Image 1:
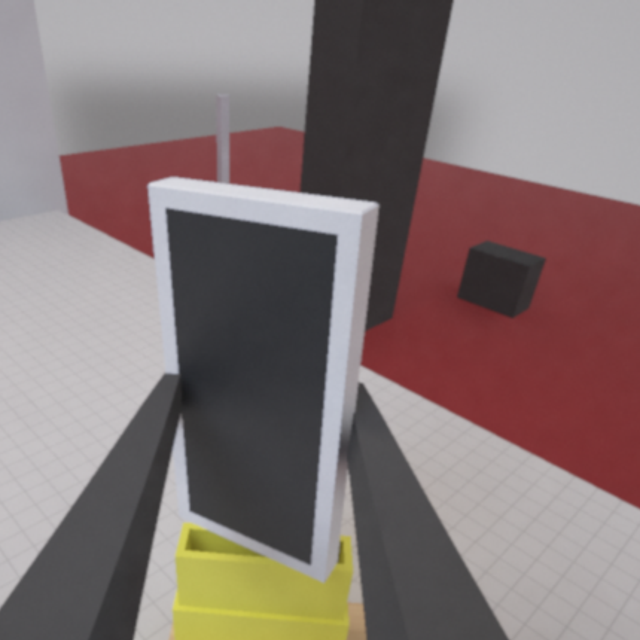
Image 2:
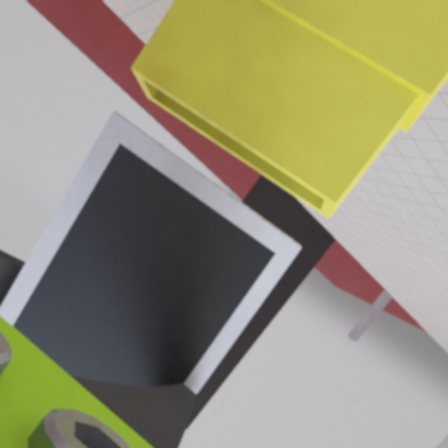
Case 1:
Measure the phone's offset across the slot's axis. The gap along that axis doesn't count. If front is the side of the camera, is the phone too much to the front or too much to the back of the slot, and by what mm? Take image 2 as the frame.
Too much to the front, 8 mm.

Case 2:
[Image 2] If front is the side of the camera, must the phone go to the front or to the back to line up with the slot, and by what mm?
To the back, 8 mm.

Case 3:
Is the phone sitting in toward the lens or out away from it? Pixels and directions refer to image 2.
in

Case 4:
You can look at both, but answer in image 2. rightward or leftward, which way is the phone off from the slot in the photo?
rightward

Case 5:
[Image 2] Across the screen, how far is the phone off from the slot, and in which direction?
1 mm to the right

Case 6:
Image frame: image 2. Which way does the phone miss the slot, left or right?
right

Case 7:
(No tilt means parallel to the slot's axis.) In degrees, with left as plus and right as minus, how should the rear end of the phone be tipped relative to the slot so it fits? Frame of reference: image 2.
+3°

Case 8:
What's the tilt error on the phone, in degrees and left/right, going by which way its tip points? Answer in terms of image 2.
3° left

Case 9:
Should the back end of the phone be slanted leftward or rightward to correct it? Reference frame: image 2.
It should be slanted leftward.

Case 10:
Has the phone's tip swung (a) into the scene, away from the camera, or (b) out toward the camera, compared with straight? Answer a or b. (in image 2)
b
